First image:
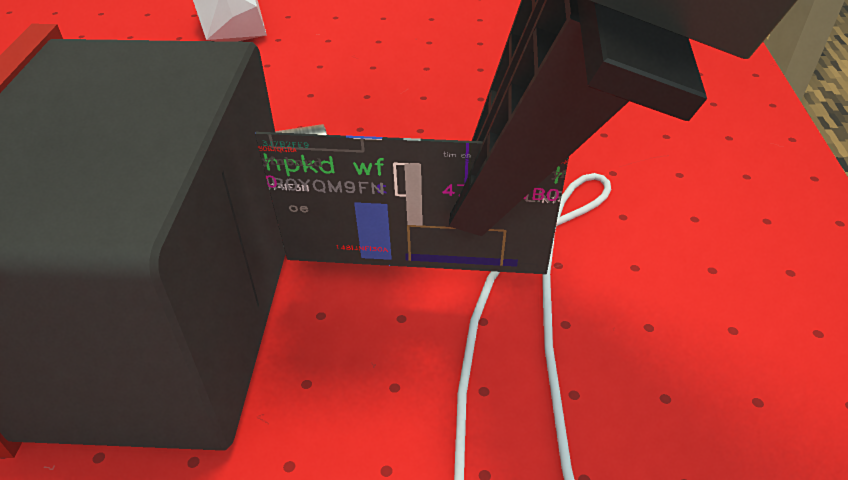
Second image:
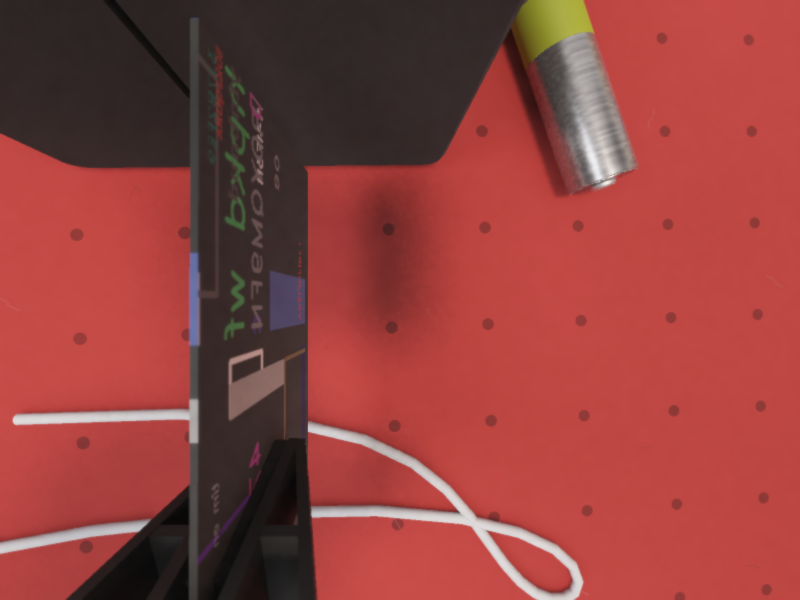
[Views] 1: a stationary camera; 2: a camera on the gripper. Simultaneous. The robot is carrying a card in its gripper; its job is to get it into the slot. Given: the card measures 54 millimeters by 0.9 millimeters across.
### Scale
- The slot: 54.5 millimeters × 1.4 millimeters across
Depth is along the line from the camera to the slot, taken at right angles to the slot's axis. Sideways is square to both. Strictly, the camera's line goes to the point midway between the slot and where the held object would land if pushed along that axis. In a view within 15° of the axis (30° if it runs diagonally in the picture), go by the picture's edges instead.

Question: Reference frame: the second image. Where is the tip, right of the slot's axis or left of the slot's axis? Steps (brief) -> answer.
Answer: Tip at (271, 123), slot at (191, 96)
Gap along the axis ≈ 6.6 mm
Pushed straight in, it lands at (269, 84)
Its miss has a component of 79.9 px right
Scale that way ≈ 6.22 px/mm
Offset = 79.9 / 6.22 = 12.8 mm
Final answer: Right
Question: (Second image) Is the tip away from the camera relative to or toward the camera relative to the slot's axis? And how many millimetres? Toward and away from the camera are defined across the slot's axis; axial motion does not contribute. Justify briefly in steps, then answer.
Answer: The second image: tip at (271, 123), slot at (191, 96)
The first image: tip at (272, 201), slot at (242, 245)
Let g be the gap along the axis, d the offset away from the second image's camera, and s the offset to the right in the second image
s ≈ 12.8 mm
In the second image it looks 2.2 mm out along the axis: 0.91 g + 0.41 d - 0.03 s = 2.2
In the first image it looks -13.5 mm across the axis (down is positive): 0.88 d - 0.47 s = -13.5
Solving: g = 6.7 mm, d = -8.5 mm
Final answer: Toward, 8.5 mm
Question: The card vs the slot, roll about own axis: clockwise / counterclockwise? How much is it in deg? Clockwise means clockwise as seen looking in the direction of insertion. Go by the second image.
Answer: Counterclockwise, 5°
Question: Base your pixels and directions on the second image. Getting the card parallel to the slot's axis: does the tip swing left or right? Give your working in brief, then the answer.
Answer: Tip at (271, 123)
50 mm back along its center line: (270, 416)
If it were straight, that would be at (281, 415)
The difference has a component of 10.3 px left
At about 6.13 px/mm, that's 10.3 / 6.13 = 1.7 mm
Its rear end leans asin(1.7 / 50) = 2° that way, so its tip points right
Final answer: Left
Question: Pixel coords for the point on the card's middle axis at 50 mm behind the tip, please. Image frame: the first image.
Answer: (436, 210)
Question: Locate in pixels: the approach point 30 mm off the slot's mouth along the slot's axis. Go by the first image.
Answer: (343, 248)
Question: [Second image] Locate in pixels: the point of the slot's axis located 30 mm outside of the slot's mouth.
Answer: (197, 264)
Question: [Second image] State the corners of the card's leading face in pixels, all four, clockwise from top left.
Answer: (196, 25), (204, 25), (306, 170), (302, 170)
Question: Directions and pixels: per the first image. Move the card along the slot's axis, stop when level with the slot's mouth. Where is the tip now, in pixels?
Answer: (251, 201)
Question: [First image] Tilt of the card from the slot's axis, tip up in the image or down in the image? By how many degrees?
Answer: Up, 1°
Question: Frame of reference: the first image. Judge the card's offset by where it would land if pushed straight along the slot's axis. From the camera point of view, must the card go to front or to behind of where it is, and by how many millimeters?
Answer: To front, 7.8 mm
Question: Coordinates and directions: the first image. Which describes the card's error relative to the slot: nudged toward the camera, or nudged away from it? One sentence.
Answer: It's nudged away from the camera.
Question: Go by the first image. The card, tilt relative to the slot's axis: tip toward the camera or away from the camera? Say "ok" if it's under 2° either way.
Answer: ok
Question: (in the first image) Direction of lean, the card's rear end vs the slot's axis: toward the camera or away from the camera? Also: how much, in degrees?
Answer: Toward, 1°
